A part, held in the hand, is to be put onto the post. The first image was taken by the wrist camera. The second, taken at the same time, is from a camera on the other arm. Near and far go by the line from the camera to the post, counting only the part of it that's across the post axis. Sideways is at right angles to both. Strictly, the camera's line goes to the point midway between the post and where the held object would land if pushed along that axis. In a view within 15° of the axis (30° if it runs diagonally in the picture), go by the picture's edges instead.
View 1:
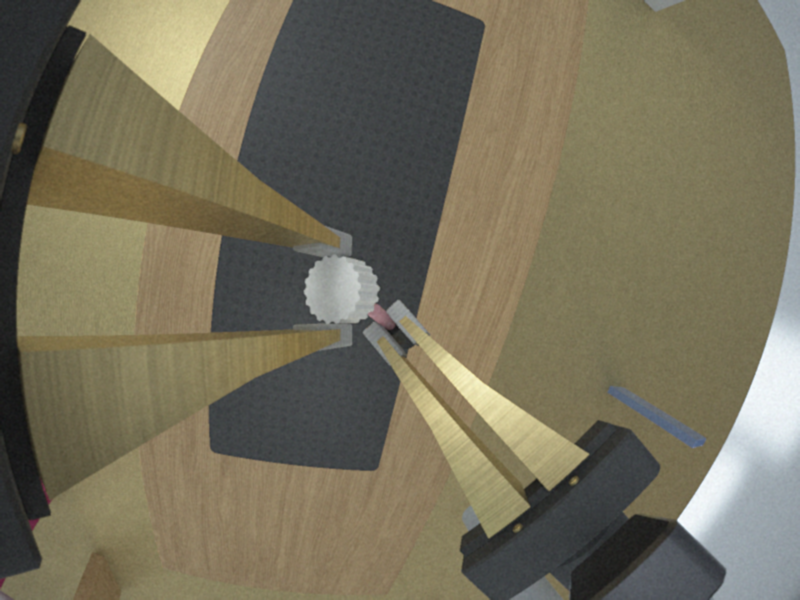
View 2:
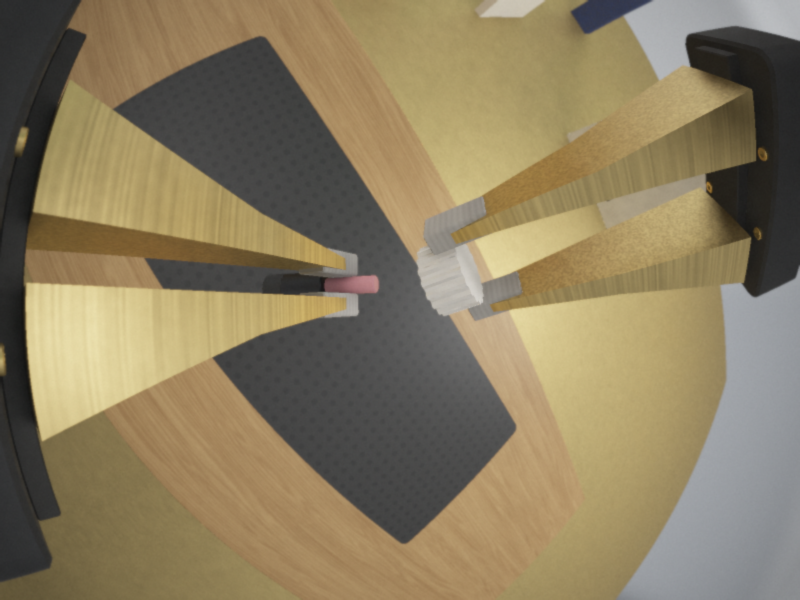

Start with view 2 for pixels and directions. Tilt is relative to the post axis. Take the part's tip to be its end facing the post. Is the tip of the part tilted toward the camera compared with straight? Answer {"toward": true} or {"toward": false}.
{"toward": false}
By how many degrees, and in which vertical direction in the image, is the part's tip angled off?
17° down
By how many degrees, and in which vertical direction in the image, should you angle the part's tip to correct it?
17° up
